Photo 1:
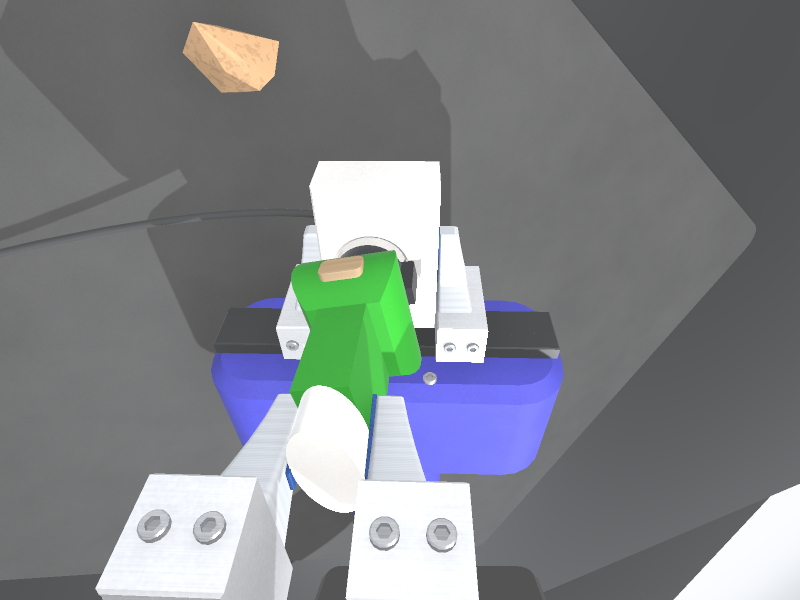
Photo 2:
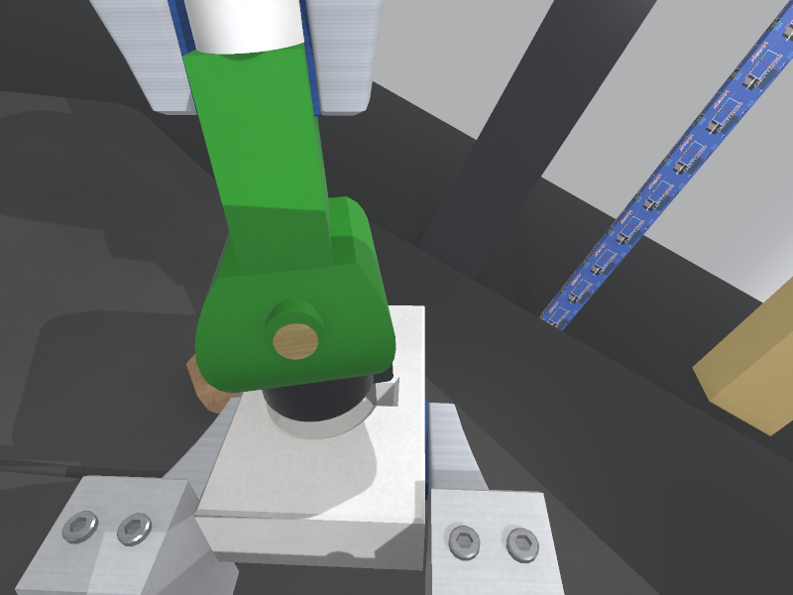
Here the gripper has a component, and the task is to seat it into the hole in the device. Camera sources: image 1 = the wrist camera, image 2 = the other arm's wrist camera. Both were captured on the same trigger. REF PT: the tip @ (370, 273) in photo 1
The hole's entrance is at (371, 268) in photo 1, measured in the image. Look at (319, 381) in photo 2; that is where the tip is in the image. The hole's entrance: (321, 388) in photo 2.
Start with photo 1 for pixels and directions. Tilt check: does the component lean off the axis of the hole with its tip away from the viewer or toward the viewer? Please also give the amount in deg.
Away, 3.0 degrees
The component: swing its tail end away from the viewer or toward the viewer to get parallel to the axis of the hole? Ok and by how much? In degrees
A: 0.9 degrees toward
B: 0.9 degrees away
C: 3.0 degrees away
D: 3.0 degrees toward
C
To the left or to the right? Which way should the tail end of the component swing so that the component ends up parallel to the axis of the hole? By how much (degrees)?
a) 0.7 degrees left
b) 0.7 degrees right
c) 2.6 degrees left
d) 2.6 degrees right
d
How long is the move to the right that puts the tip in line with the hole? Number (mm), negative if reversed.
0.0
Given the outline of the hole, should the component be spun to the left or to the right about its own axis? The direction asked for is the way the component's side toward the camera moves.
Right
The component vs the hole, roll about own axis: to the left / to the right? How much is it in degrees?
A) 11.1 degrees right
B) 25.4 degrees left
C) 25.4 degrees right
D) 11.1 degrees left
D
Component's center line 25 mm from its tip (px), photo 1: (359, 326)
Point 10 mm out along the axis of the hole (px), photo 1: (368, 289)
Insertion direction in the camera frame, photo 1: [0.04, -0.65, 0.76]
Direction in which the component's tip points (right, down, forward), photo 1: [0.07, -0.60, 0.79]
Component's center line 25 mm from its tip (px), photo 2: (298, 271)
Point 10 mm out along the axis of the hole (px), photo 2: (315, 352)
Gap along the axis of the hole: 2.4 mm
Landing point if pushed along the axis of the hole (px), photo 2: (320, 389)
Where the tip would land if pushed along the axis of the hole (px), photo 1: (371, 269)
